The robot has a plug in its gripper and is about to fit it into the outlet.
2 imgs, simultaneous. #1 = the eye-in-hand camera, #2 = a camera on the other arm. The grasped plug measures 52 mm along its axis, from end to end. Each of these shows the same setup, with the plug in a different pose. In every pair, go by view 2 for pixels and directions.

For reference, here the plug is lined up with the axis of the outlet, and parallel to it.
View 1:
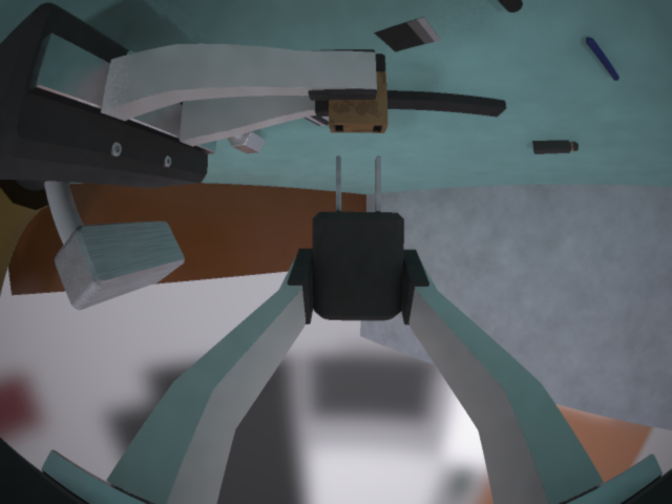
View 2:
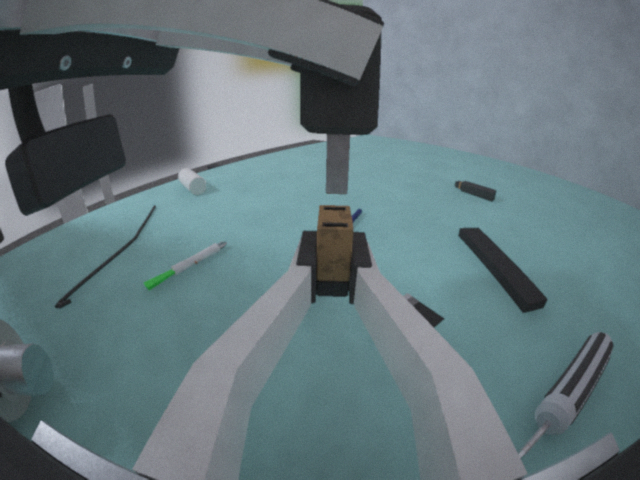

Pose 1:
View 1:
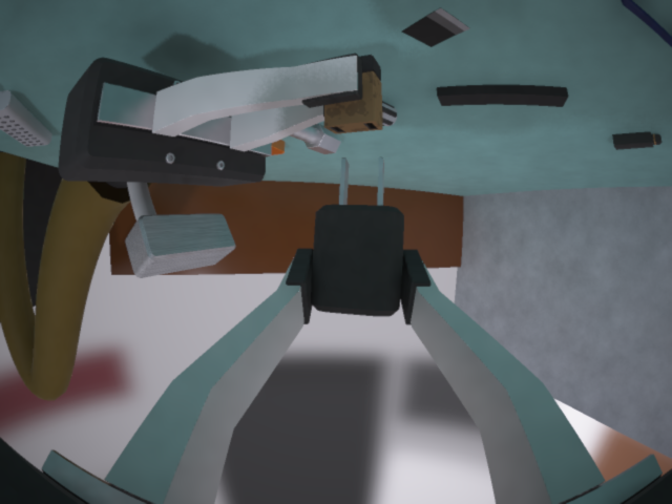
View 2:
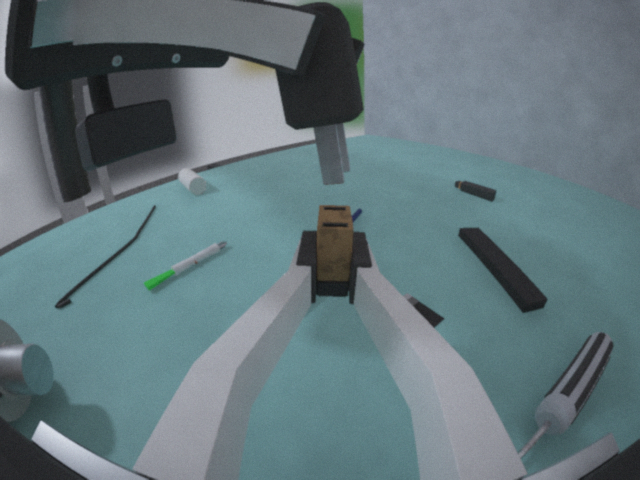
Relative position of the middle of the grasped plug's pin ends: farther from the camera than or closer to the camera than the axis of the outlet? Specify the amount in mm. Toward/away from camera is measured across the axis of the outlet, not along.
farther, 3 mm
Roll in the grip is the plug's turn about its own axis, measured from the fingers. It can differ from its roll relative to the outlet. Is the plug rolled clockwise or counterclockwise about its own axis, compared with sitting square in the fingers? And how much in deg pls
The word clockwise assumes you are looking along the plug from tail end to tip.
counterclockwise, 9.4 deg
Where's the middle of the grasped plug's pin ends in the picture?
(338, 177)
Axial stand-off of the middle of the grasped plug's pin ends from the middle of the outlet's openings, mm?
12 mm

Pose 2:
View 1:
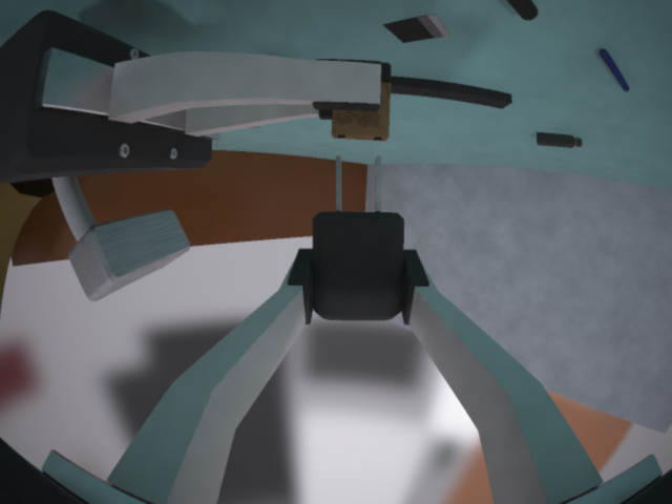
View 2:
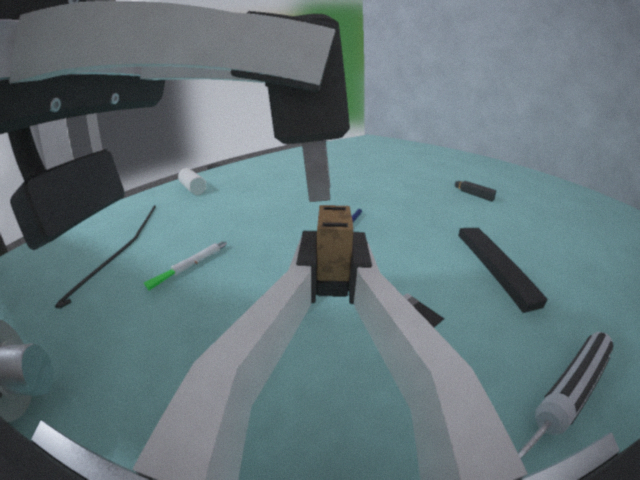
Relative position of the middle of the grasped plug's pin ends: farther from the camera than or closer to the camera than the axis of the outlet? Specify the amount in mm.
0 mm
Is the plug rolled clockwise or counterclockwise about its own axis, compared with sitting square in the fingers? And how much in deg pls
0.0 deg
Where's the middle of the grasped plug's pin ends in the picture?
(320, 194)
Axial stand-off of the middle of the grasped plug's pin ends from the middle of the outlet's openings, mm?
7 mm

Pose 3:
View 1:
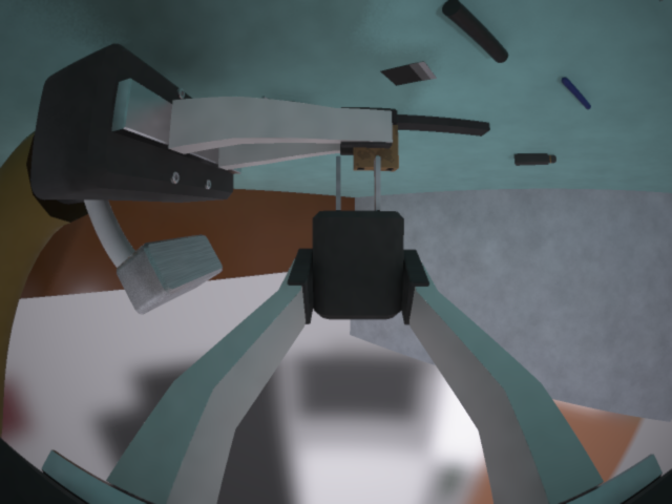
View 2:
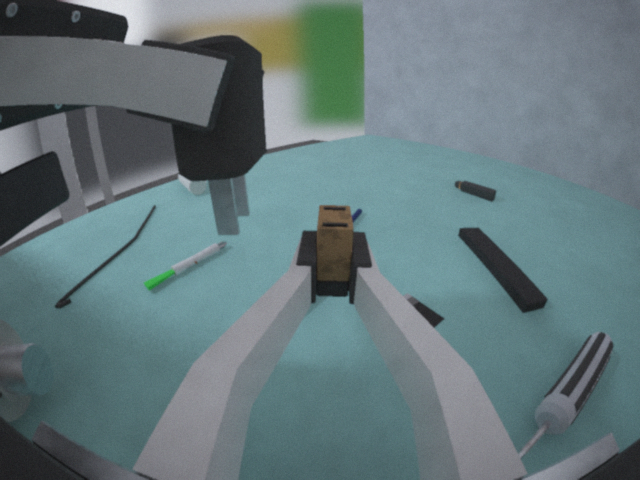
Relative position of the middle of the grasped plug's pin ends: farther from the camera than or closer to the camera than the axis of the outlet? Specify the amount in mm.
closer, 5 mm
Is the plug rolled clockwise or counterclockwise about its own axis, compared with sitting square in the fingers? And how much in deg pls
clockwise, 1.0 deg
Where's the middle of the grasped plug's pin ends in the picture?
(235, 224)
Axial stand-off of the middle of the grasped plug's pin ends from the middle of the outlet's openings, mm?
1 mm

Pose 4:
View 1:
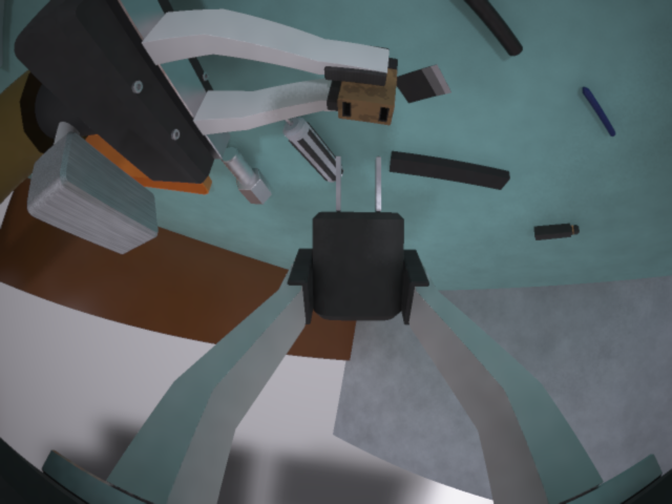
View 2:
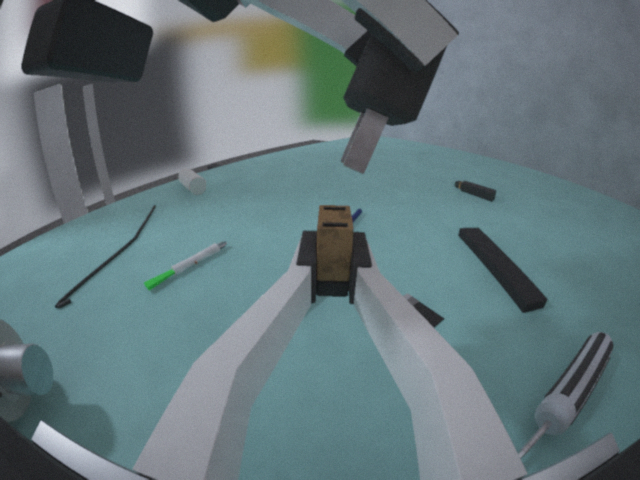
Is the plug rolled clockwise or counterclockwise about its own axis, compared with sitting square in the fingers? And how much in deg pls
0.0 deg
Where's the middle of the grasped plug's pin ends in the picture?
(350, 167)
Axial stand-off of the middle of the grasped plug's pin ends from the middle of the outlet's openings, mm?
16 mm

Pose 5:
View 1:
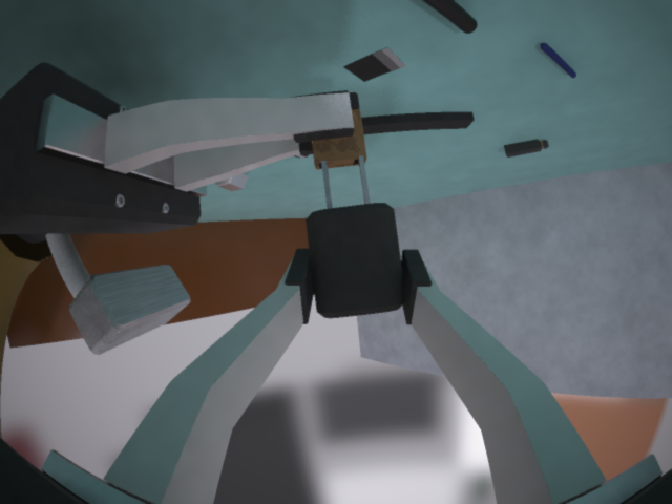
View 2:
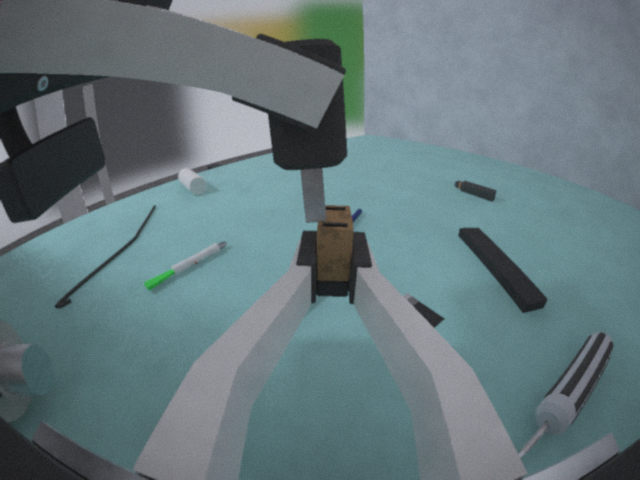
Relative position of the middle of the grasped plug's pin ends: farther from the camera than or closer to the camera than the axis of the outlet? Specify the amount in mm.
farther, 1 mm
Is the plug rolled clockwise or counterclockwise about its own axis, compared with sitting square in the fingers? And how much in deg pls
counterclockwise, 0.9 deg
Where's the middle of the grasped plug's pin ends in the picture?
(316, 213)
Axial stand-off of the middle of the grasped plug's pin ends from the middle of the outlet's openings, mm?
0 mm
